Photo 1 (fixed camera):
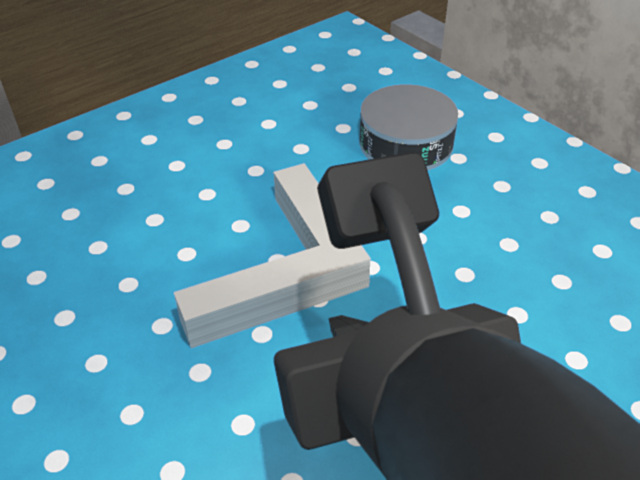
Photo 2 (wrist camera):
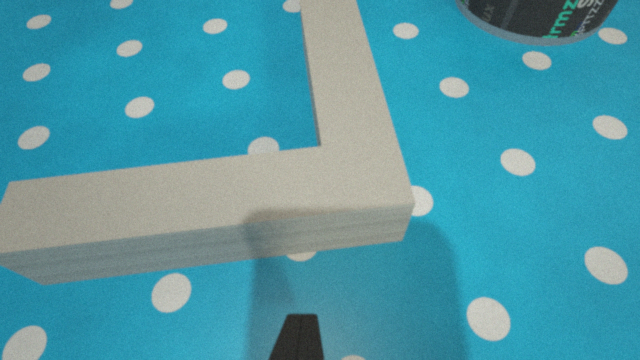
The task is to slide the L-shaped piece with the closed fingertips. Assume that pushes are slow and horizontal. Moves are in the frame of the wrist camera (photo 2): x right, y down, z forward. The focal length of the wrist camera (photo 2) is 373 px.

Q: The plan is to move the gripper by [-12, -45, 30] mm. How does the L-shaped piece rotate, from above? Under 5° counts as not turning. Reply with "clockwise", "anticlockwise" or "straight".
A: straight
